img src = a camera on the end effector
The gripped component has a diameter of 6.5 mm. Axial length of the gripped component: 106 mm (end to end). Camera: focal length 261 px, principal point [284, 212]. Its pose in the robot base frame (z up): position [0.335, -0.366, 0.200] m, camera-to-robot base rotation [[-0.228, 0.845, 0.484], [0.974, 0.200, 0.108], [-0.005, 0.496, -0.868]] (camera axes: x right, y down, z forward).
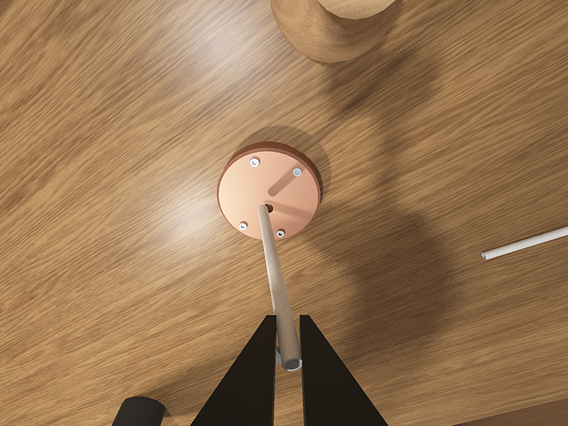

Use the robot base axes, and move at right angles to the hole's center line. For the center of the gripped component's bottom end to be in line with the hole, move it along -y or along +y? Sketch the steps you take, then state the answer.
Move right ≈ 3.6 mm, along [-0.07, 1.00, 0.00]
Move farther from the camera ≈ 5.2 mm, along [1.00, 0.07, 0.00]
y: 3.6 × 1.0 + 5.2 × 0.07 = 4.0 mm
So: +y
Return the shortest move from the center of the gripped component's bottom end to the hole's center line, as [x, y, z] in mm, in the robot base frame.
[4.9, 3.9, 0.0]
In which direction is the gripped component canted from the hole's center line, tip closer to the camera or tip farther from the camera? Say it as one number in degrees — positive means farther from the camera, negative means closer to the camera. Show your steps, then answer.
Tip at [262, 209]
50 mm back along its center line: [271, 253]
If it were straight, that would be at [254, 258]
The difference has a component of 5.8 px closer to the camera
At about 1.61 px/mm, that's 5.8 / 1.61 = 3.6 mm
Its tail end leans asin(3.6 / 50) = 4° that way, so its tip points farther from the camera
So: 4
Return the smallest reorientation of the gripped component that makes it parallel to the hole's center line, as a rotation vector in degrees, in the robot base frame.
[8, 5, 0]
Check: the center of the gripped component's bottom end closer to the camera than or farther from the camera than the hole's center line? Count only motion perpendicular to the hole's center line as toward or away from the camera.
Closer
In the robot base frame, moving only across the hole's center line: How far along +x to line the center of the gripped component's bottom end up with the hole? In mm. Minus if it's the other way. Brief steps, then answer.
Move right ≈ 3.6 mm, along [-0.07, 1.00, 0.00]
Move farther from the camera ≈ 5.2 mm, along [1.00, 0.07, 0.00]
x: 3.6 × -0.07 + 5.2 × 1.0 = 4.9 mm
So: 4.9
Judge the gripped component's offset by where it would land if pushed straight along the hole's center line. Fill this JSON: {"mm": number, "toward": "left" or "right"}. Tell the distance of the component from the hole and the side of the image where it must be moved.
{"mm": 3.6, "toward": "right"}
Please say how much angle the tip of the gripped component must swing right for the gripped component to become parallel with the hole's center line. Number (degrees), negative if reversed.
9
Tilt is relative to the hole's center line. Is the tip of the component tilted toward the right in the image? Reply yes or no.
no
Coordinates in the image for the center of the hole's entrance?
[268, 208]
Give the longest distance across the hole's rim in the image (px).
10 px
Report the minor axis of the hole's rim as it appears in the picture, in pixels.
9 px
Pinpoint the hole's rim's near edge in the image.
[268, 204]
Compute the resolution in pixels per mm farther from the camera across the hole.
1.2
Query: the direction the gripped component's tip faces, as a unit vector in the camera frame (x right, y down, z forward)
[-0.16, -0.45, 0.88]
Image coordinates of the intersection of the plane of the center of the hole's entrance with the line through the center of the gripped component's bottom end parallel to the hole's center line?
[263, 201]
